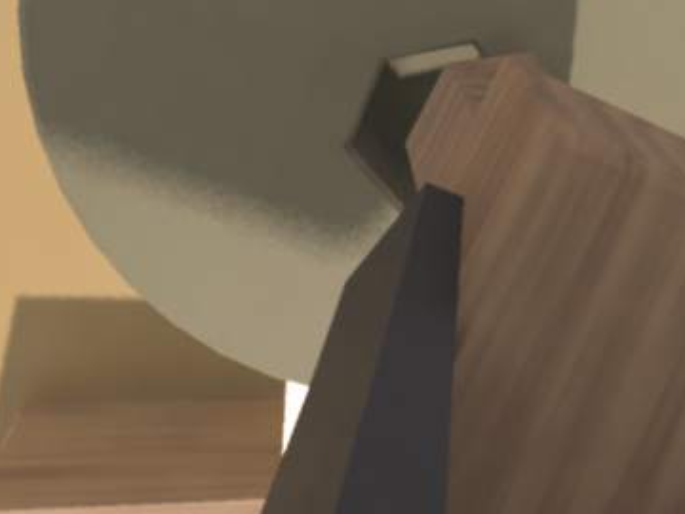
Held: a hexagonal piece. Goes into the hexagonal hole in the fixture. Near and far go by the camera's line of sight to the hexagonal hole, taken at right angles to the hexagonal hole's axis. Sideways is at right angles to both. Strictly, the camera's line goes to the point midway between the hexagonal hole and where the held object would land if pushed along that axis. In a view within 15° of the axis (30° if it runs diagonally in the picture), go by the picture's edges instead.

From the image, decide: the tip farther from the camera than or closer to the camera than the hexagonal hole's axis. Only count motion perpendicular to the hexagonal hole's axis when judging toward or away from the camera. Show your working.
Tip at (489, 127), hexagonal hole at (438, 127)
Gap along the axis ≈ 1.3 mm
Pushed straight in, it lands at (487, 123)
Its miss has a component of 18.6 px farther from the camera
Scale that way ≈ 7.36 px/mm
Offset = 18.6 / 7.36 = 2.5 mm
Final answer: farther
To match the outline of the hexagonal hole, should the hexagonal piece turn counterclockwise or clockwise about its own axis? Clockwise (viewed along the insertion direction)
counterclockwise
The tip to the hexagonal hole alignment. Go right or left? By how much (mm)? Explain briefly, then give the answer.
Tip at (489, 127), hexagonal hole at (438, 127)
Gap along the axis ≈ 1.3 mm
Pushed straight in, it lands at (487, 123)
Its miss has a component of 47.1 px right
Scale that way ≈ 8.01 px/mm
Offset = 47.1 / 8.01 = 5.9 mm
Final answer: 5.9 mm left
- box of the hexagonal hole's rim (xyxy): [354, 47, 518, 207]
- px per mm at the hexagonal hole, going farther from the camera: 7.4
